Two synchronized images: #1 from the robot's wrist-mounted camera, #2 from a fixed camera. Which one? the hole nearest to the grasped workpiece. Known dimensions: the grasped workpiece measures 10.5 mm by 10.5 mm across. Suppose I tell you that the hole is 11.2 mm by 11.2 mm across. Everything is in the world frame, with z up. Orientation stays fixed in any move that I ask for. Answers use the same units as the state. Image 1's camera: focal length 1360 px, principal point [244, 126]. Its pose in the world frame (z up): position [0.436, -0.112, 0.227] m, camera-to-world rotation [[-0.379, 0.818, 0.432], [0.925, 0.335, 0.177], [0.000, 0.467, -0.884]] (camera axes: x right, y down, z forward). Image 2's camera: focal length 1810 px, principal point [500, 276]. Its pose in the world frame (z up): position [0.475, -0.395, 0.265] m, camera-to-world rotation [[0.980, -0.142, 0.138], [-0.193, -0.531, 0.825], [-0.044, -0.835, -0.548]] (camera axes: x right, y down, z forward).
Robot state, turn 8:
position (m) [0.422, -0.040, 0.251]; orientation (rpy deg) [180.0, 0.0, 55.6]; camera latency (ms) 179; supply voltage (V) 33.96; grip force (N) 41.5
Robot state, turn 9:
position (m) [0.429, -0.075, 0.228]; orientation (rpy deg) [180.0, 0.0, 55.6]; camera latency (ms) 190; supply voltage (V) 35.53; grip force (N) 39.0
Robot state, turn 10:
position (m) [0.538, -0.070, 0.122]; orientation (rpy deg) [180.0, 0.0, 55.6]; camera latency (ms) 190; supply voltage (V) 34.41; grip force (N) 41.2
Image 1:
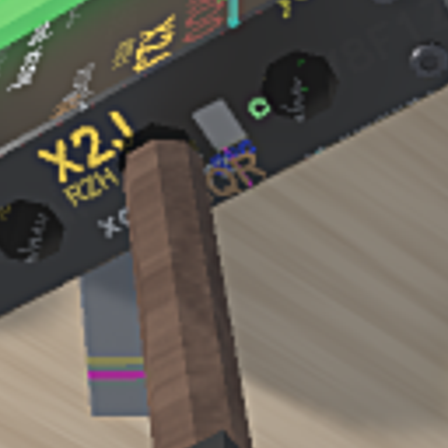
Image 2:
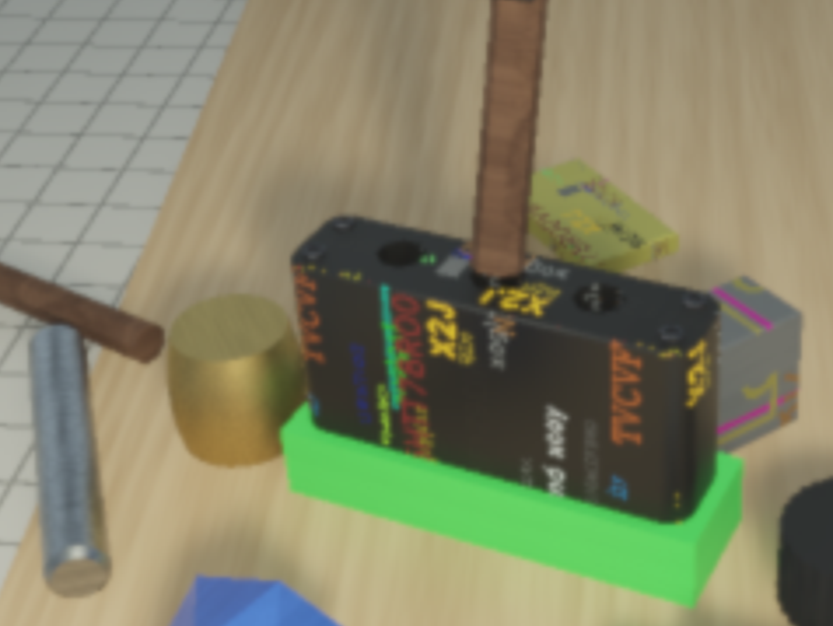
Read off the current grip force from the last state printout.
41.2 N

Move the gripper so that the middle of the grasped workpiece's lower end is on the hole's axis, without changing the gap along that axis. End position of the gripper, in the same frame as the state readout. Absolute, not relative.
[0.538, -0.071, 0.122]

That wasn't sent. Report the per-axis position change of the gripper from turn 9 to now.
[0.109, 0.005, -0.106]
